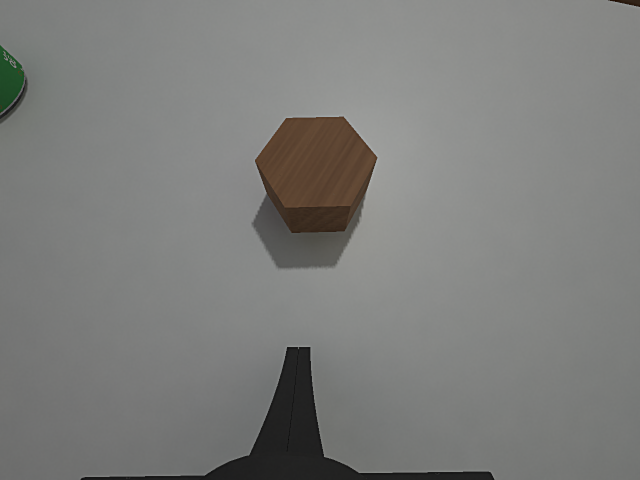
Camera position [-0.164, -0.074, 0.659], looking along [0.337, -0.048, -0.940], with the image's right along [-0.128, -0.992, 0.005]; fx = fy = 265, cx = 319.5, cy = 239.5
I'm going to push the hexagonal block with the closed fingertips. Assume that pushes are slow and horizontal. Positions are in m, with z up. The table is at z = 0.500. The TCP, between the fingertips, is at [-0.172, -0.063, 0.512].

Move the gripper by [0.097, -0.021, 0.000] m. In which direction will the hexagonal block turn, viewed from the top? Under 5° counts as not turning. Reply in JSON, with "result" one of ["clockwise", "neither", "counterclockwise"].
{"result": "neither"}

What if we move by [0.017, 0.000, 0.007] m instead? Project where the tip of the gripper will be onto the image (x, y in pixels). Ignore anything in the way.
[294, 320]

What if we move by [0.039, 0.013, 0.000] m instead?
[269, 283]
